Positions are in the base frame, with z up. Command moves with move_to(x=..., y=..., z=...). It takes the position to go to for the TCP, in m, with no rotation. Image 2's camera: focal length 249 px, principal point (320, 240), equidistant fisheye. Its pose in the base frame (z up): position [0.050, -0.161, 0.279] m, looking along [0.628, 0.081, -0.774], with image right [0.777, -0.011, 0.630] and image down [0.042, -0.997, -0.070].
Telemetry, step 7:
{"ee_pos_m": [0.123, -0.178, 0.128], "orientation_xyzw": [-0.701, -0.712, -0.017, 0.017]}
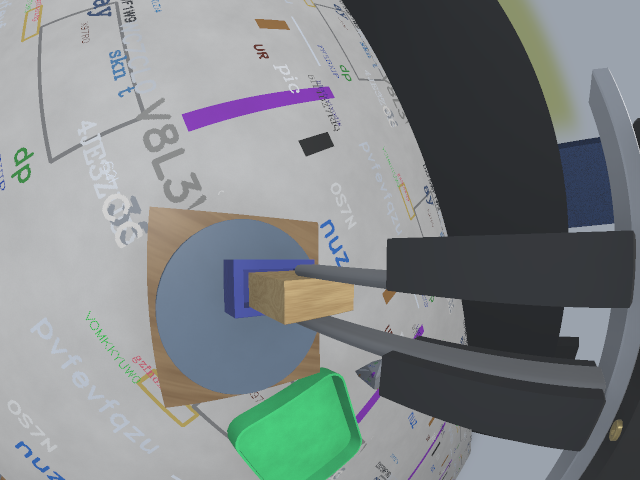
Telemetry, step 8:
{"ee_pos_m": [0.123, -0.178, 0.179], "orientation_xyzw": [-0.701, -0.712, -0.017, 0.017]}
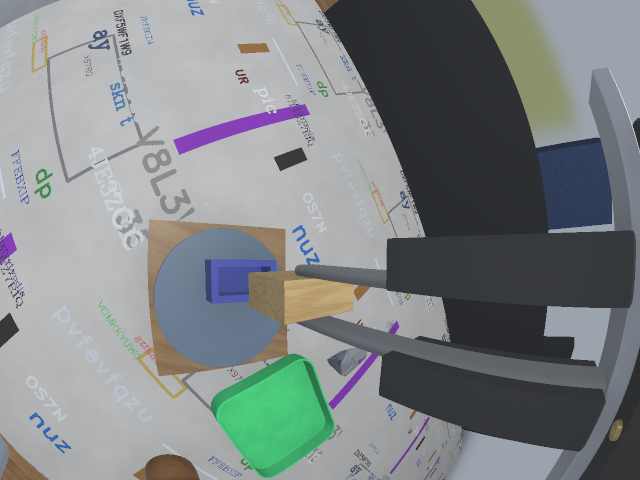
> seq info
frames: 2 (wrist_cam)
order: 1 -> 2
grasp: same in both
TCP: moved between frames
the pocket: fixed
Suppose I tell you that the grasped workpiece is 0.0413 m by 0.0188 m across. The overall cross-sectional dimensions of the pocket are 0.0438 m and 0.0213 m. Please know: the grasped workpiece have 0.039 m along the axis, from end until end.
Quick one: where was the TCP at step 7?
[0.123, -0.178, 0.128]

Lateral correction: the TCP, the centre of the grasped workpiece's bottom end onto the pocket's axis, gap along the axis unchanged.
move_to(x=0.122, y=-0.178, z=0.179)

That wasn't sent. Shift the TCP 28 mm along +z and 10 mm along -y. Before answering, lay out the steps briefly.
Now at [0.123, -0.178, 0.179]
Move by [0.000, -0.010, 0.028]
x: 0.123 + 0.000 = 0.123
y: -0.178 - 0.010 = -0.188
z: 0.179 + 0.028 = 0.207
Answer: move_to(x=0.123, y=-0.188, z=0.207)
